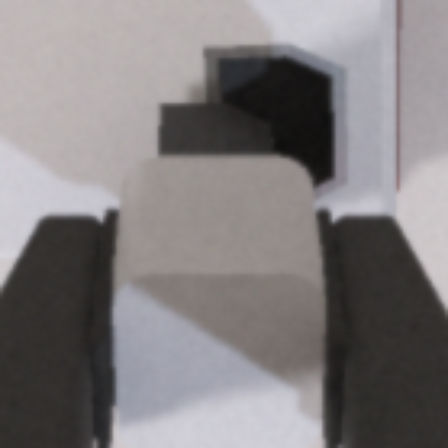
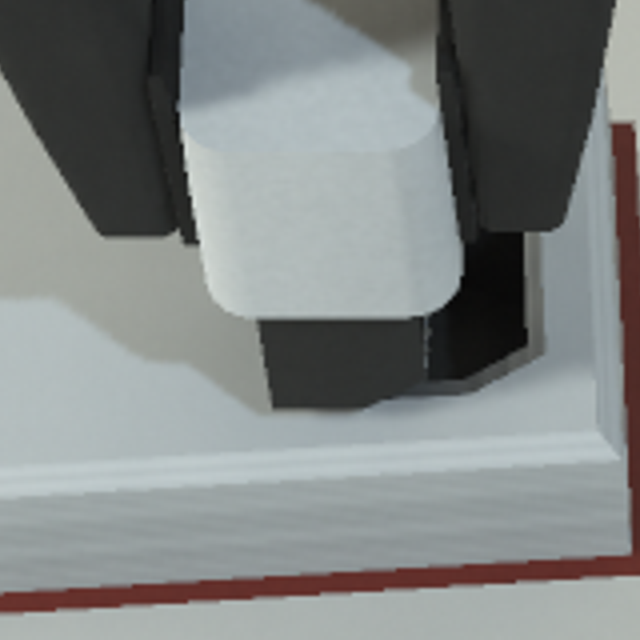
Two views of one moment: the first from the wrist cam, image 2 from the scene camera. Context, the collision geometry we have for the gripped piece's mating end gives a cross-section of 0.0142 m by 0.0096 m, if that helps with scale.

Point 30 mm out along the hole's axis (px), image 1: (291, 325)
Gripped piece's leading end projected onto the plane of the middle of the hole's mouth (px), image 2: (356, 330)
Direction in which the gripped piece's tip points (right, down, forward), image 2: [0.01, 0.47, 0.88]
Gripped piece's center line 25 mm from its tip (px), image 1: (218, 334)
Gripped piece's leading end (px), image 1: (215, 173)
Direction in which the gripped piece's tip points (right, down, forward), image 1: [-0.01, -0.48, 0.88]
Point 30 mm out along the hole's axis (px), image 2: (404, 0)
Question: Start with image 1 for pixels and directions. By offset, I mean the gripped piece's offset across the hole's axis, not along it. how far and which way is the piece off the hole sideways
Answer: 5.7 mm left
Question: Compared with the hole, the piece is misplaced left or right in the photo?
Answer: Left
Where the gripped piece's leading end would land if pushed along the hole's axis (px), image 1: (215, 164)
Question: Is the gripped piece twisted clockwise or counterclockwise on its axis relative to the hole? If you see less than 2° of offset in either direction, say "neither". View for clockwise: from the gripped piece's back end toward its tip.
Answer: Clockwise
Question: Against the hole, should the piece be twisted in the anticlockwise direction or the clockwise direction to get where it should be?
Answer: anticlockwise
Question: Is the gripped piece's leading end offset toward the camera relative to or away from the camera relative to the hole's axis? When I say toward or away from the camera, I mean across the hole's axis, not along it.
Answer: Away
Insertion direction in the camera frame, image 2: [0.02, 0.46, 0.89]
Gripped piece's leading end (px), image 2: (353, 316)
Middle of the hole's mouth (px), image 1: (277, 130)
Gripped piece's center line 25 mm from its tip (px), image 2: (318, 80)
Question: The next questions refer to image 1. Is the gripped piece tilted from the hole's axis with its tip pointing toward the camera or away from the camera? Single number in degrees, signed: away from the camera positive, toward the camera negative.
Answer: 1
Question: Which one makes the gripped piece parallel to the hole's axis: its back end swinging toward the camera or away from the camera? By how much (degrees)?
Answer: Away, 1°
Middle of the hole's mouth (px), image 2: (445, 283)
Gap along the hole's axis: 1.7 mm
